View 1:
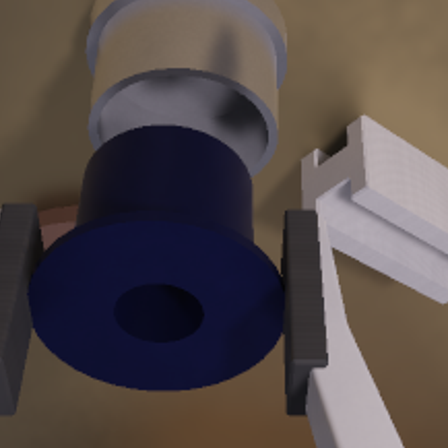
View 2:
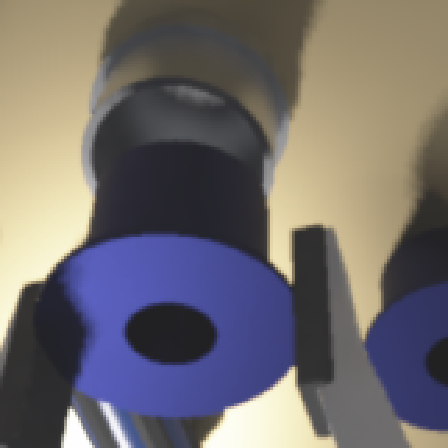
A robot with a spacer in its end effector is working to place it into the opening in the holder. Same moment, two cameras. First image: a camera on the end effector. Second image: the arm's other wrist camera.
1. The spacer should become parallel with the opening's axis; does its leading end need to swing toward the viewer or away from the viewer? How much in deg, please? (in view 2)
Away, 9°
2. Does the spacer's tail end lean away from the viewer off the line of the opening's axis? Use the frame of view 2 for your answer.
Yes
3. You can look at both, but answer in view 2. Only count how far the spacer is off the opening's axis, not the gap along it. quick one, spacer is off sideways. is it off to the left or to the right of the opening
to the right
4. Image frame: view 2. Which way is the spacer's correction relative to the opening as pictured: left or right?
Left
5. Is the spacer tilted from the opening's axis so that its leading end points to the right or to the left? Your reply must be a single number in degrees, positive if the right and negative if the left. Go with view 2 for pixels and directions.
-5
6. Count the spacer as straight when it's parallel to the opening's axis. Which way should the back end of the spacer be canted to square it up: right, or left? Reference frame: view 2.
It should be canted left.
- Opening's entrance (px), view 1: (184, 135)
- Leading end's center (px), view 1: (169, 191)
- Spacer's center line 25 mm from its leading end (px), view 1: (159, 303)
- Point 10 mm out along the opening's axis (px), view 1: (181, 180)
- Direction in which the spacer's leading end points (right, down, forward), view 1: [-0.06, -0.72, 0.70]
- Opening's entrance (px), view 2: (178, 167)
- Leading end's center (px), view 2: (182, 211)
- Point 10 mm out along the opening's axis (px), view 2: (170, 195)
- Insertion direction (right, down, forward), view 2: [-0.02, -0.59, 0.81]
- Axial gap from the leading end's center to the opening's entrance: 13.4 mm
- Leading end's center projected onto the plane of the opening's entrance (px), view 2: (191, 171)
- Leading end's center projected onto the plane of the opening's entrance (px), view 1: (172, 130)
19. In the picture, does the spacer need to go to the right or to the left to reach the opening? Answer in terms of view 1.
It needs to go to the right.
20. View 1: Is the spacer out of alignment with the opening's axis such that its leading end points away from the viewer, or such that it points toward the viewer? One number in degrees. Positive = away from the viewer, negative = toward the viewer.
10
